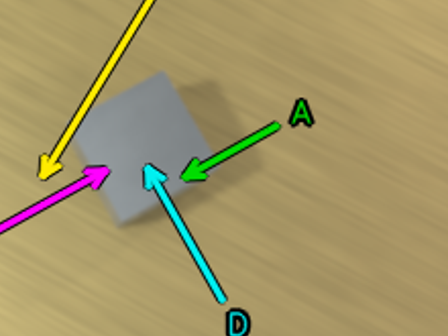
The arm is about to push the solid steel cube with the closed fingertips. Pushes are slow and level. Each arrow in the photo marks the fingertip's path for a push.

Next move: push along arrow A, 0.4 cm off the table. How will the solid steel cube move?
It slides, and turns clockwise by about 25° (seen from above).
